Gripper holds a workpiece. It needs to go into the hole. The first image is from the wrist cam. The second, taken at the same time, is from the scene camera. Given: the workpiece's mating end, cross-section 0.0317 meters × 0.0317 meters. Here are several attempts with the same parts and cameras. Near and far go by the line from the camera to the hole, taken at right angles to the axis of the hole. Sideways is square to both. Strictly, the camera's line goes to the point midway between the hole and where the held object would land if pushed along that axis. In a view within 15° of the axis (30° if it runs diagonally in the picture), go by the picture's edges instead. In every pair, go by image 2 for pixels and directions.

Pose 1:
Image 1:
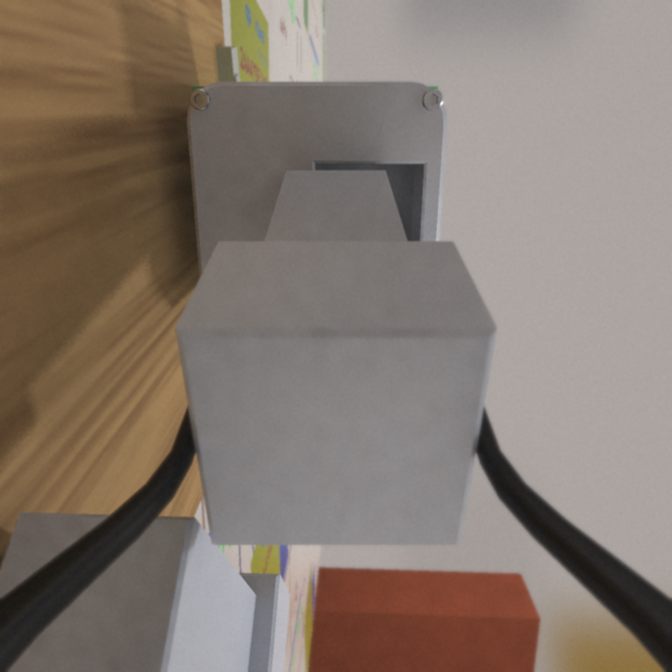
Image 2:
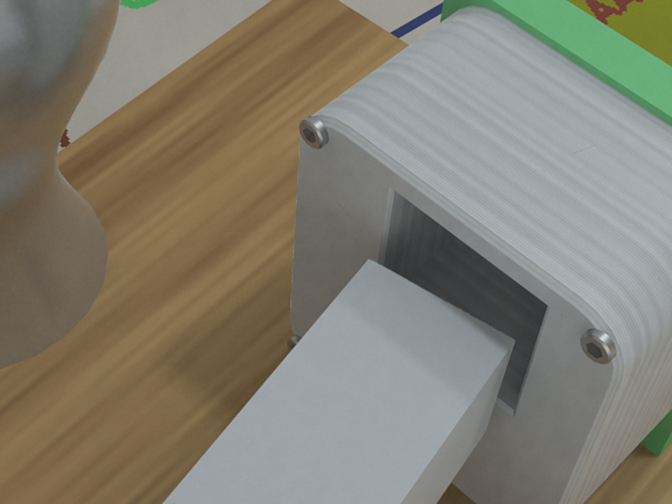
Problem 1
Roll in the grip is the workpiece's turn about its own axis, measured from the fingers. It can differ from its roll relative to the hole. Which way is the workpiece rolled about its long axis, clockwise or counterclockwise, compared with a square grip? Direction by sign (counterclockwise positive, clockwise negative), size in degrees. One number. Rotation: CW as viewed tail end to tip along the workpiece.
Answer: 0

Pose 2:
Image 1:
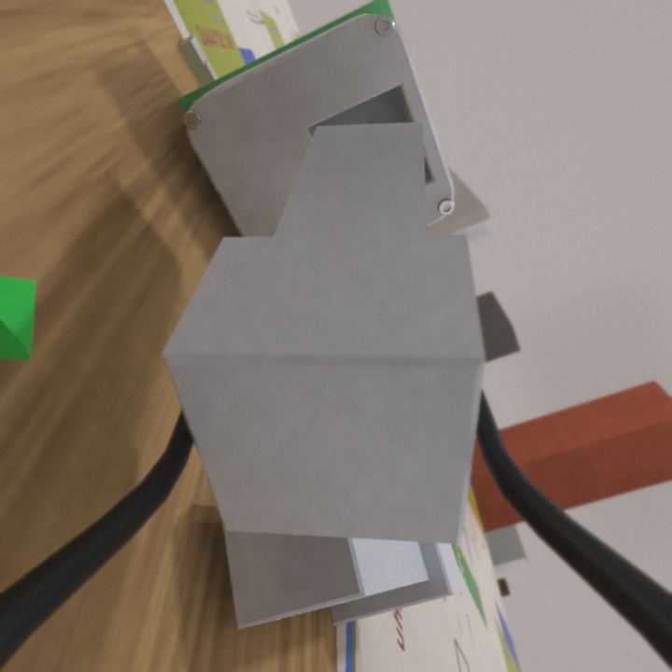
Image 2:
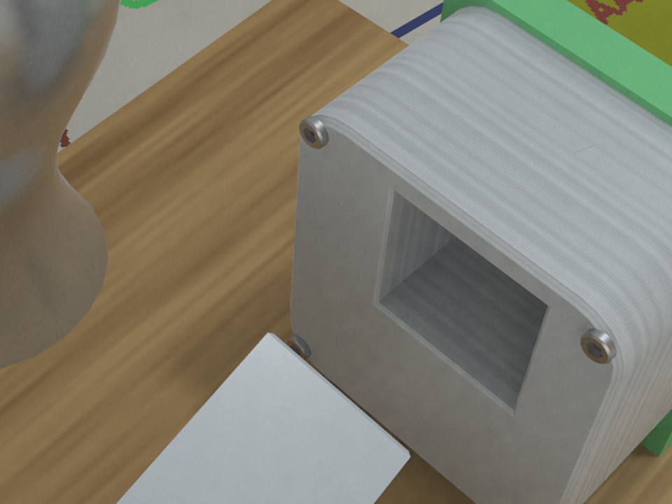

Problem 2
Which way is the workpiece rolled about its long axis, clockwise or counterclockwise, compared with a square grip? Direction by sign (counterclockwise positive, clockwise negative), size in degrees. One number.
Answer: 4

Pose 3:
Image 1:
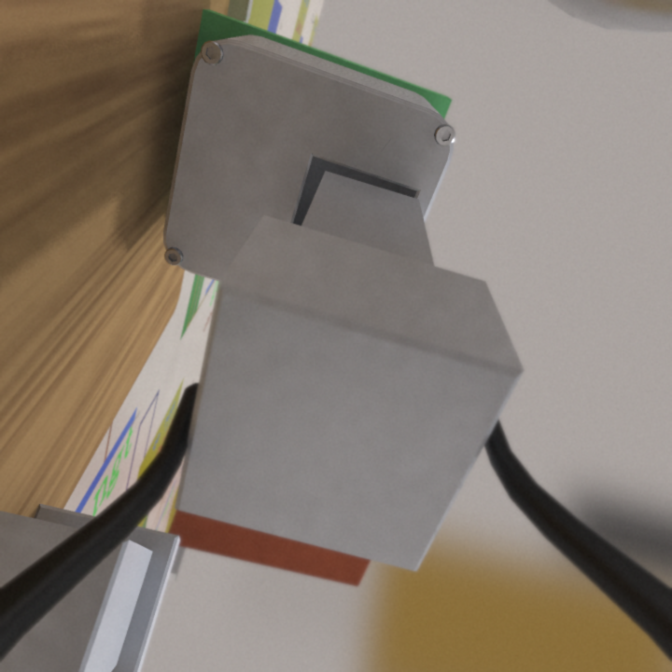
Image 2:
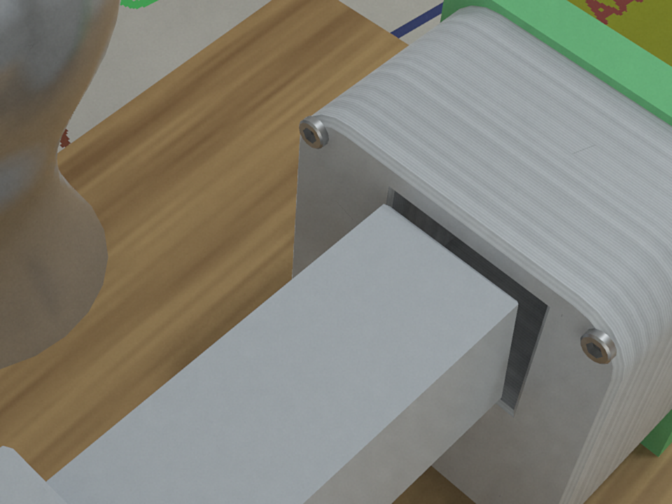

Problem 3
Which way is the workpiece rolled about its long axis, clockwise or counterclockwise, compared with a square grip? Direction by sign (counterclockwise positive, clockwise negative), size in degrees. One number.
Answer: -16

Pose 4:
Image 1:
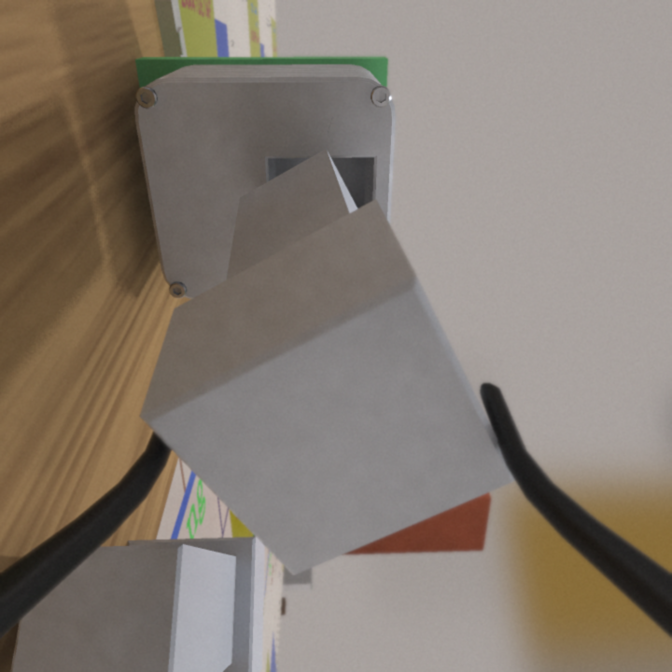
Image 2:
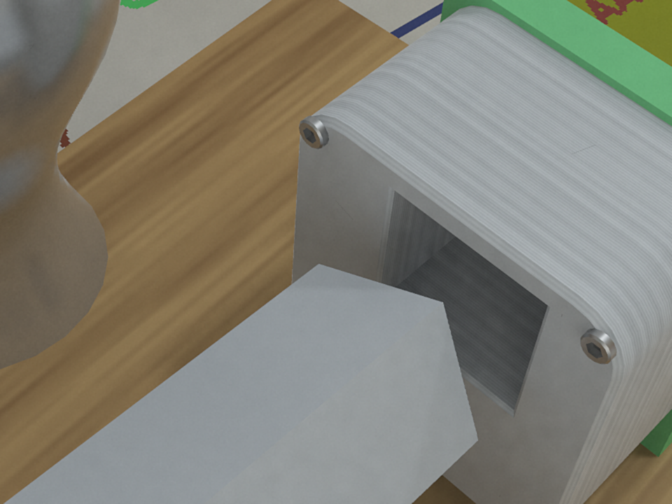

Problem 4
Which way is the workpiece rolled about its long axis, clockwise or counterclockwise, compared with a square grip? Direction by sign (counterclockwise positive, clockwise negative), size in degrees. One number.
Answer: 28

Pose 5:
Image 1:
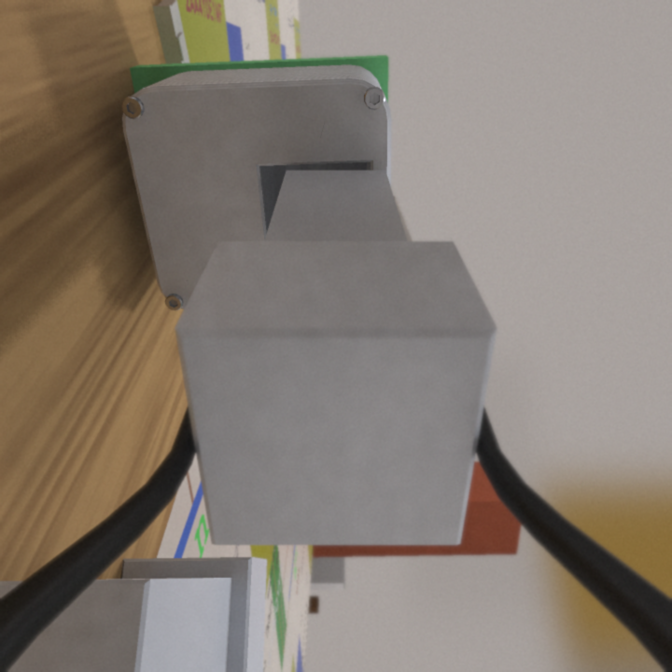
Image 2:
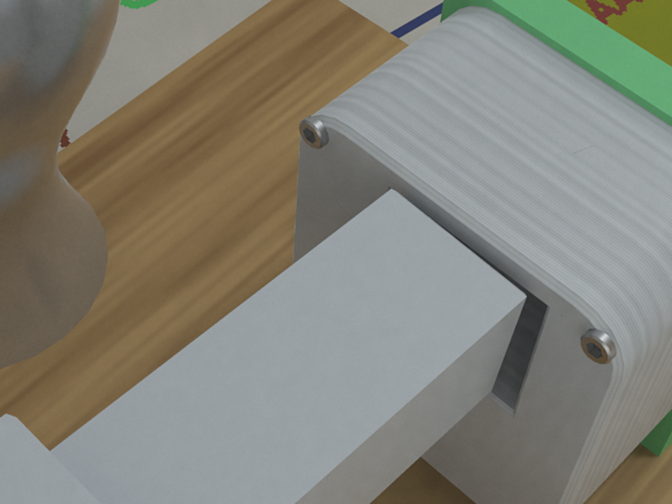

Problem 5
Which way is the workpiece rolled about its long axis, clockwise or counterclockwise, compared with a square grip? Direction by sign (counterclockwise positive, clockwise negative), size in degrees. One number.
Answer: 0
